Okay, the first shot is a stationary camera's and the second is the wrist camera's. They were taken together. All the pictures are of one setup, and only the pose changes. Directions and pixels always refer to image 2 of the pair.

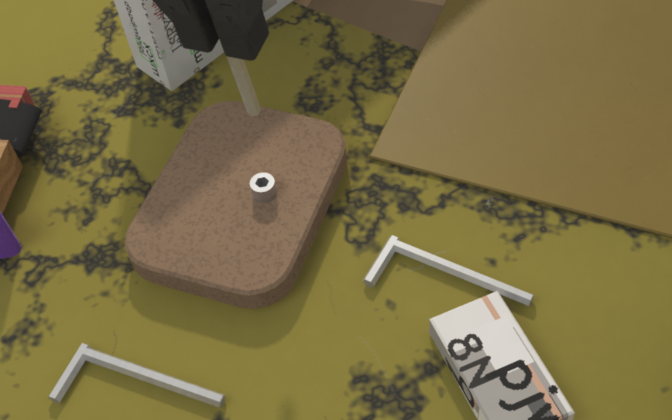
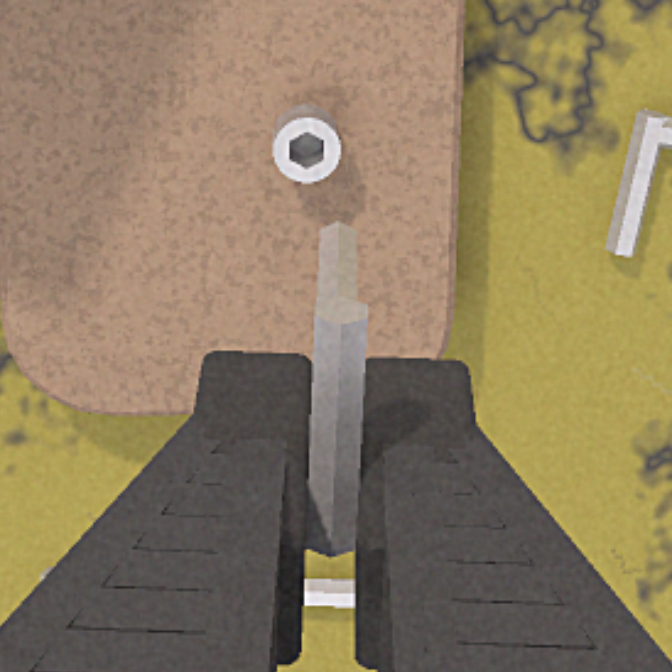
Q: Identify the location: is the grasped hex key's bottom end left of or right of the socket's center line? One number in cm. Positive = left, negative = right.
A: -0.2
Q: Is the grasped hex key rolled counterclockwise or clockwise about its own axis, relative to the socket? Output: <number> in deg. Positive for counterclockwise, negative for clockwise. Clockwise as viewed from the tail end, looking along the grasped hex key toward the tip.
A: -1
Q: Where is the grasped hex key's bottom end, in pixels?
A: (337,238)
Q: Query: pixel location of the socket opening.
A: (307,150)
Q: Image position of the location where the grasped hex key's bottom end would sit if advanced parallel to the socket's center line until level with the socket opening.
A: (326,144)
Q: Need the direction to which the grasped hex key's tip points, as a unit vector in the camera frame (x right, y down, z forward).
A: [0.01, -0.38, 0.93]

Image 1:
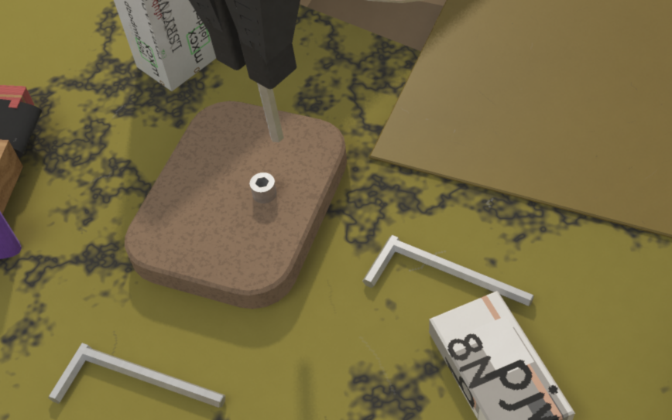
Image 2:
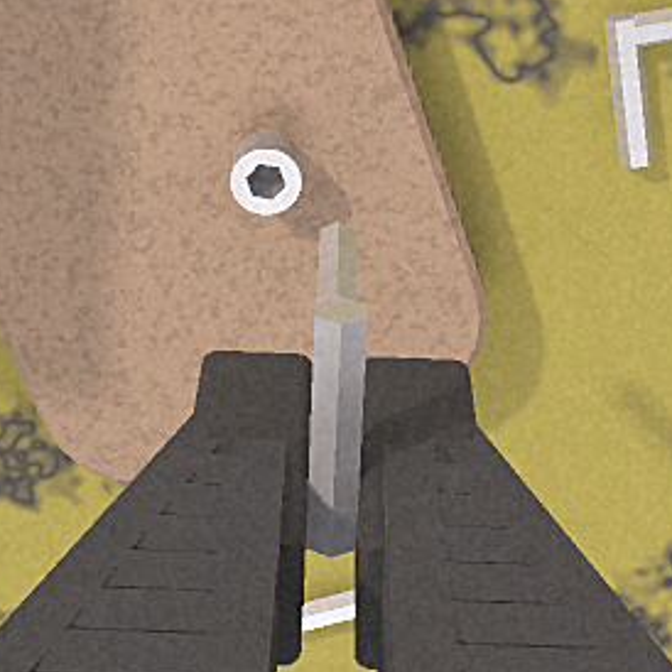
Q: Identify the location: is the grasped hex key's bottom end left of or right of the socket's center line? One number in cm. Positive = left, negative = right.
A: -0.7
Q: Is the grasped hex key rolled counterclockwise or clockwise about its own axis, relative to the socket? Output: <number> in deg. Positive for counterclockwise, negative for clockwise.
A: -21
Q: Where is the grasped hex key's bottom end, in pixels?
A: (337,238)
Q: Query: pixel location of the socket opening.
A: (265,182)
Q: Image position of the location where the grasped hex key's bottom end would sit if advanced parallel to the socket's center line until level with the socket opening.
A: (332,153)
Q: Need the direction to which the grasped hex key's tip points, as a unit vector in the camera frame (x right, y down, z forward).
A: [0.01, -0.38, 0.93]

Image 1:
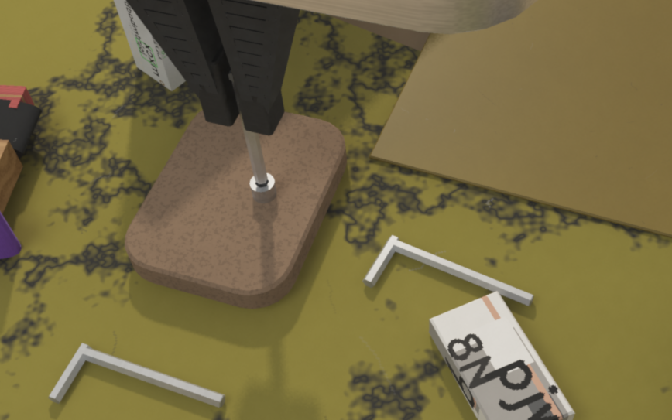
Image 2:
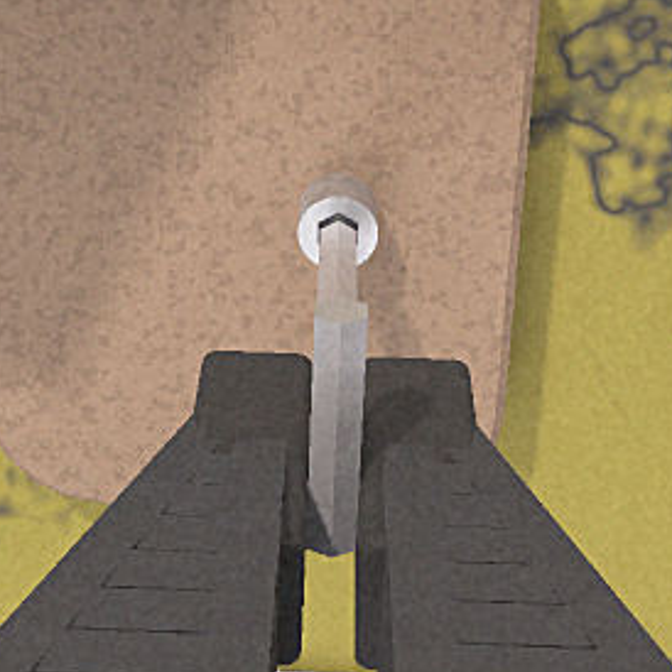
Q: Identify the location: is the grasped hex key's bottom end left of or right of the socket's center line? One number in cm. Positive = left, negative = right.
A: 0.0
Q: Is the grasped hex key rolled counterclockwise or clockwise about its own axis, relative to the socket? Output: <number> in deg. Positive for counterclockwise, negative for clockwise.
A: 0
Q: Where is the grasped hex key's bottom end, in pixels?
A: (337,238)
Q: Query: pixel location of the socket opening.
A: (338,233)
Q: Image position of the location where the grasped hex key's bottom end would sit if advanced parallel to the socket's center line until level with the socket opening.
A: (338,233)
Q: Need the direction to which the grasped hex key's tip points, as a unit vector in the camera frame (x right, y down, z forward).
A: [0.01, -0.38, 0.93]

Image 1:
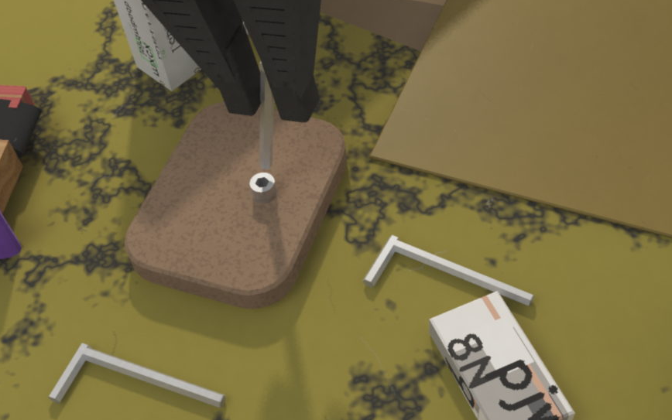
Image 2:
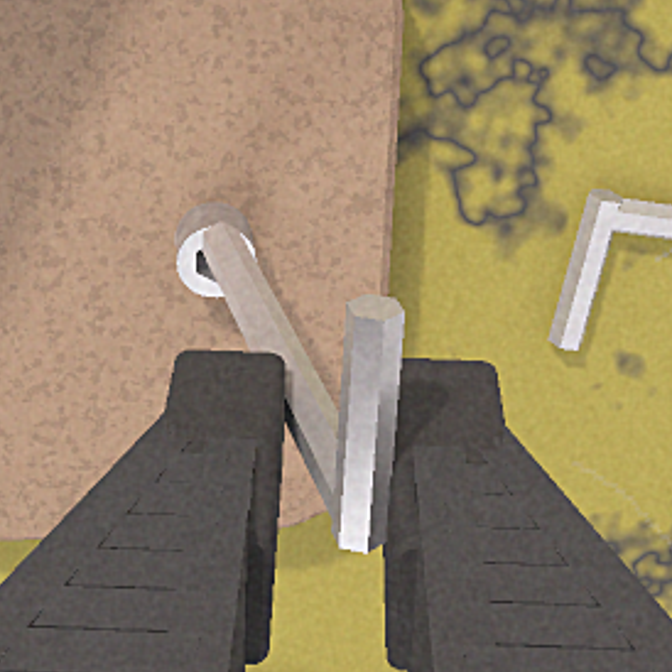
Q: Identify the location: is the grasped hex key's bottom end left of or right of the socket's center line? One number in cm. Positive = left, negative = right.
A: -0.1
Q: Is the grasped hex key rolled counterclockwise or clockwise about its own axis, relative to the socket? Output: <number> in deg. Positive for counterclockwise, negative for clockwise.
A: -1
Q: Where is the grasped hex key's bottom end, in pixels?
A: (219,239)
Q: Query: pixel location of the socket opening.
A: (216,262)
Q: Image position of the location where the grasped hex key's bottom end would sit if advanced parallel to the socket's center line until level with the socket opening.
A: (217,223)
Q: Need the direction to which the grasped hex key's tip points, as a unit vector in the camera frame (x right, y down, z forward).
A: [-0.27, -0.37, 0.89]
